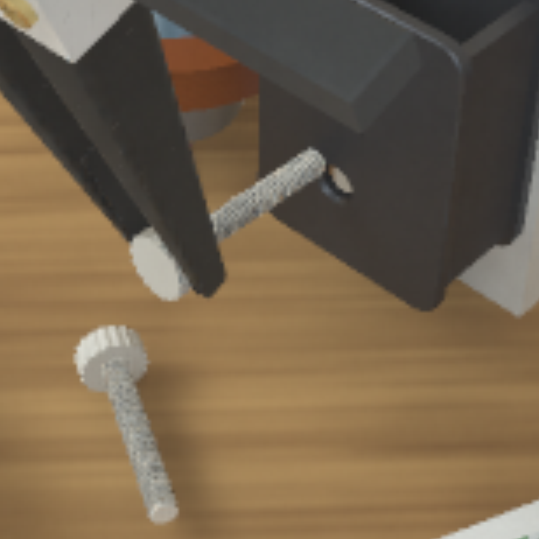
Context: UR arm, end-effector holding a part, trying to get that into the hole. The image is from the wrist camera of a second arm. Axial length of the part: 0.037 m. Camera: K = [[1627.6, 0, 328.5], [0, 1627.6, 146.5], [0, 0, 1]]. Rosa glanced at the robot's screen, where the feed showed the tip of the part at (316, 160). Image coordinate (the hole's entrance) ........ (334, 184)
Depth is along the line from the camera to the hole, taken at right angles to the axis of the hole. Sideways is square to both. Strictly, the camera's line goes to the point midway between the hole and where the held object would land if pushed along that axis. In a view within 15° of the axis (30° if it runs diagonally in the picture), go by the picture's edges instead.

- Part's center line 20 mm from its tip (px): (231, 217)
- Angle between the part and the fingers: 69°
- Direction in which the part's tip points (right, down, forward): [0.69, -0.46, 0.57]
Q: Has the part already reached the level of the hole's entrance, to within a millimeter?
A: Yes
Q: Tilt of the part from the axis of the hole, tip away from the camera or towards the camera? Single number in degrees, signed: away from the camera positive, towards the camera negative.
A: -1
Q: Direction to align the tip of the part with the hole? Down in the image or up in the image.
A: Down
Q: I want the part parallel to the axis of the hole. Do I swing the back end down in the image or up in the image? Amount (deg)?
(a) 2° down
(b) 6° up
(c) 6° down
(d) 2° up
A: a
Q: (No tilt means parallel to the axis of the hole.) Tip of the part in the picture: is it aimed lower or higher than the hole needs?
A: lower
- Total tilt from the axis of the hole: 2°
